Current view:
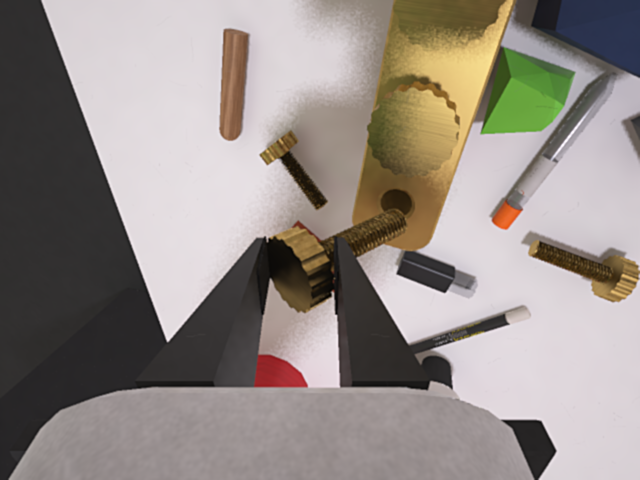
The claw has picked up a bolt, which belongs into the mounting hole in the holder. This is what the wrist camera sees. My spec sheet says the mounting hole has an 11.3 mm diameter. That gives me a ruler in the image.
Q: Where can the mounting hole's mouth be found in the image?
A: (395, 205)
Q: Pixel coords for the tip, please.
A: (397, 221)
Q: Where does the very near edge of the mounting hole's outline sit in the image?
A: (400, 191)
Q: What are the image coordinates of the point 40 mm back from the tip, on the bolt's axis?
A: (306, 265)
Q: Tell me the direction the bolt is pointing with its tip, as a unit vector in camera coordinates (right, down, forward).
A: [0.77, -0.35, 0.53]
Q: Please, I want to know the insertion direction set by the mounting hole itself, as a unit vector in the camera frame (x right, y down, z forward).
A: [0.32, -0.53, 0.79]
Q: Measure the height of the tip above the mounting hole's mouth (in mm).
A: 3.9 mm
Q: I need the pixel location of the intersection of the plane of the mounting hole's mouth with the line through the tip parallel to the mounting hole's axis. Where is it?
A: (398, 216)
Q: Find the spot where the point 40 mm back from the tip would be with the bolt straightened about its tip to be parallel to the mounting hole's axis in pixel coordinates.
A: (373, 293)
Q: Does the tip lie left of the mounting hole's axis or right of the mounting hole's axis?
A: Right
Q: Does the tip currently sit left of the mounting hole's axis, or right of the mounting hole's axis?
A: Right
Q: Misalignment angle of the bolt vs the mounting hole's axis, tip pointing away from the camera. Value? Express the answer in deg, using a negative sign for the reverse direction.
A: -6
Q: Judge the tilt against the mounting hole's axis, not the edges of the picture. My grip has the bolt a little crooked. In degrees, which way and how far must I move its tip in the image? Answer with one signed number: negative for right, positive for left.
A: 32°
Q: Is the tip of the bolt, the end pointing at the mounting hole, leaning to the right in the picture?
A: Yes
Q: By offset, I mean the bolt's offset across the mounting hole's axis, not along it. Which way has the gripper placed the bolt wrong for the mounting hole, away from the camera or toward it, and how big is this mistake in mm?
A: Away from the camera, 3.9 mm.
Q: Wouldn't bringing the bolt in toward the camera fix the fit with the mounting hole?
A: Yes
